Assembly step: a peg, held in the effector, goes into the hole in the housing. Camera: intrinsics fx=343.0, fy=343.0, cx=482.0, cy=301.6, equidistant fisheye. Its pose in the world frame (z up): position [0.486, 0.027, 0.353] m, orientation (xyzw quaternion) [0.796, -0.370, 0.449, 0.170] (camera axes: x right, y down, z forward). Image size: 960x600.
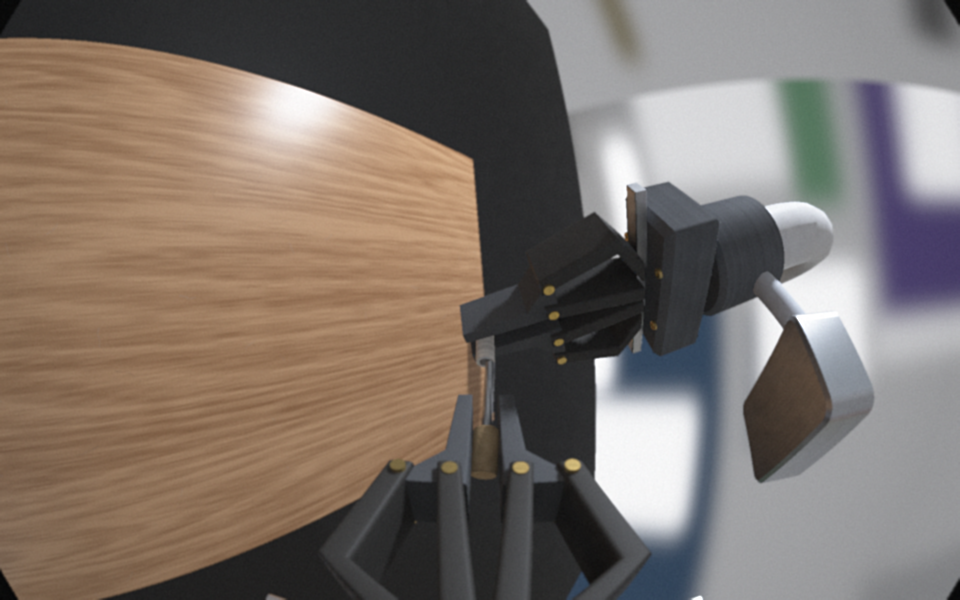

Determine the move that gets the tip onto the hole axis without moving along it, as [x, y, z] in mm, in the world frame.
[-0.8, 0.8, -2.0]

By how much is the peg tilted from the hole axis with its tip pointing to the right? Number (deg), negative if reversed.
+3

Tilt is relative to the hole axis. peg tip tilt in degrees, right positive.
3

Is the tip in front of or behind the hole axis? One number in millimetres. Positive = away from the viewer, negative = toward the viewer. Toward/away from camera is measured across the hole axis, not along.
-0.2

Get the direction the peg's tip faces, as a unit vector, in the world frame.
[0.95, -0.02, -0.31]

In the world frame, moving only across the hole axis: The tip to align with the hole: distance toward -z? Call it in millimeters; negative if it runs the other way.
+2.0

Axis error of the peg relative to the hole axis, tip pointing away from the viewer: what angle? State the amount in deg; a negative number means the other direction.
0
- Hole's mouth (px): [485, 362]
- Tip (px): [490, 363]
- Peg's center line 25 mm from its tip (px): [487, 411]
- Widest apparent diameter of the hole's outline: 12 px
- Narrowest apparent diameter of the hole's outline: 7 px
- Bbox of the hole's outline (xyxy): [479, 358, 490, 365]
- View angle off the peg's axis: 52 deg

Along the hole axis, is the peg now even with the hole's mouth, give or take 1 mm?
Yes
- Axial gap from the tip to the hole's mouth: 0.6 mm
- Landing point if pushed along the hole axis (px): [490, 361]
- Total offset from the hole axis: 2.3 mm
